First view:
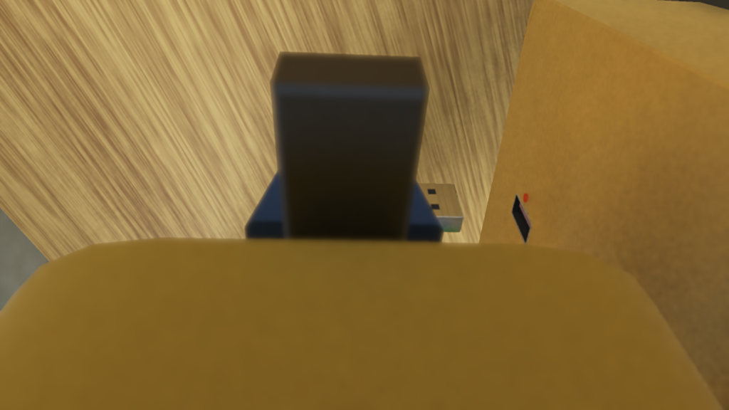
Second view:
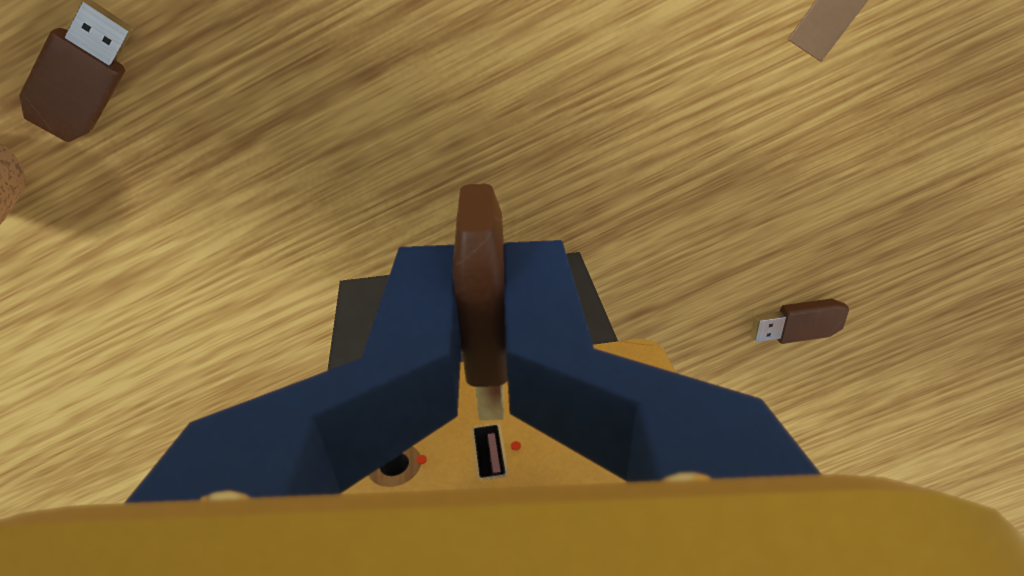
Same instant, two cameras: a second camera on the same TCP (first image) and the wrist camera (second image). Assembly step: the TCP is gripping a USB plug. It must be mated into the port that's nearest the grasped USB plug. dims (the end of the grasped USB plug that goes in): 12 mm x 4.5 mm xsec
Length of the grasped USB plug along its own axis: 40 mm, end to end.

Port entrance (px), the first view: (521, 217)
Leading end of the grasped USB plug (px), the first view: (457, 207)
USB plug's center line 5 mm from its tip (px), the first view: (435, 206)
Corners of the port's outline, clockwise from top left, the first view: (516, 194), (531, 224), (525, 243), (511, 211)
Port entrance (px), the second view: (489, 450)
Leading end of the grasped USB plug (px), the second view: (491, 394)
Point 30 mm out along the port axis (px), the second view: (476, 332)
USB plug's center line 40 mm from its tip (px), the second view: (476, 208)
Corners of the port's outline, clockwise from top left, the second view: (473, 428), (497, 424), (506, 474), (479, 478)
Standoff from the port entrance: 14.5 mm
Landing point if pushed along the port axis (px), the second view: (496, 447)
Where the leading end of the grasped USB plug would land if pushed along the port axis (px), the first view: (522, 210)
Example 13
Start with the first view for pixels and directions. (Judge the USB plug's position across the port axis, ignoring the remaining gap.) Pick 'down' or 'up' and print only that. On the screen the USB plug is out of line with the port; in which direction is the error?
up
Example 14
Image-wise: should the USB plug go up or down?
Down
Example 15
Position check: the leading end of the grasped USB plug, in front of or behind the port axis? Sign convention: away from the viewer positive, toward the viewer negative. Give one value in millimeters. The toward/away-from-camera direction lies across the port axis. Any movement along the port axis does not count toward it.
-0.4
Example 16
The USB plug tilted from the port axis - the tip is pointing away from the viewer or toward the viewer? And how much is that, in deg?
Away, 3 degrees
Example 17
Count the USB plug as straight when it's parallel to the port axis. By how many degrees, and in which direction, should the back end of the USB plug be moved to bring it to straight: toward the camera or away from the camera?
3°, away from the camera
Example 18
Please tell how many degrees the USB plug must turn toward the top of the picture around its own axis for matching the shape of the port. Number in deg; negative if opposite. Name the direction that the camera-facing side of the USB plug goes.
7
